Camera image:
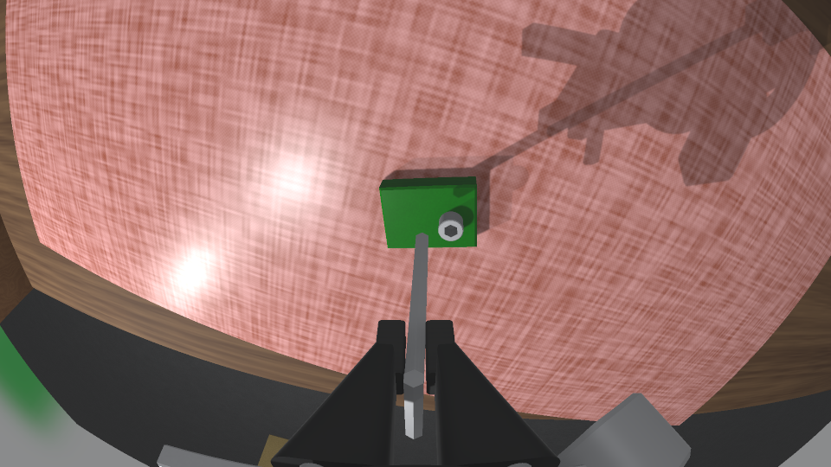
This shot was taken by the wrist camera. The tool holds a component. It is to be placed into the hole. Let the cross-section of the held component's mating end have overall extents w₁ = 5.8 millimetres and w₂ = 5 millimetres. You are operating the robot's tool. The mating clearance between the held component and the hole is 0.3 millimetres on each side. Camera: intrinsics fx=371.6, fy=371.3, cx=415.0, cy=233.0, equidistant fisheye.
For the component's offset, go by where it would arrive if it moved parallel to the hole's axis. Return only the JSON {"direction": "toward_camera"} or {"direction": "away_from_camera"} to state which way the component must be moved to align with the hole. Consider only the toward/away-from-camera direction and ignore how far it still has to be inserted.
{"direction": "away_from_camera"}
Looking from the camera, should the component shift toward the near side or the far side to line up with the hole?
Far side
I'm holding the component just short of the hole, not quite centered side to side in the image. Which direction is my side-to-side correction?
Rightward.
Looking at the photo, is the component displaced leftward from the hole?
Yes
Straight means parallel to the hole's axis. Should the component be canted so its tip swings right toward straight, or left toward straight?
Right
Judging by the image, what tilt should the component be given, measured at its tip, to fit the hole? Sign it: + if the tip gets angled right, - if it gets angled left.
3°
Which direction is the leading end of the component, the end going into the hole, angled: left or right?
left
